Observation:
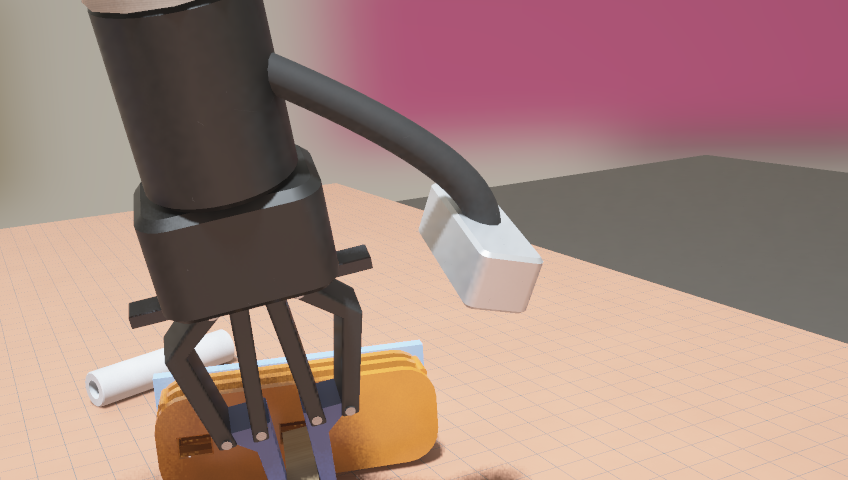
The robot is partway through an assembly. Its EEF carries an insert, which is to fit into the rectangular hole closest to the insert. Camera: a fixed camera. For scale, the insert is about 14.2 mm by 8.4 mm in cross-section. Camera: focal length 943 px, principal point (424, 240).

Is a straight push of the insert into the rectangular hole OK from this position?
Not yet. Turn the insert 8° clockwise, as seen from its back end. Shift the insert 2 mm nearer to the camera. Then push it straight in.
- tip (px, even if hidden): (297, 435)
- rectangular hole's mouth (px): (296, 431)
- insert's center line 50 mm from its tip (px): (303, 476)
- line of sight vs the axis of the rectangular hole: 24°
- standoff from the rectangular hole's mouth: 2 mm
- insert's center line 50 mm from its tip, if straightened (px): (306, 478)
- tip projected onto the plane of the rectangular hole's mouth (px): (297, 434)
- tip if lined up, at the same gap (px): (297, 432)
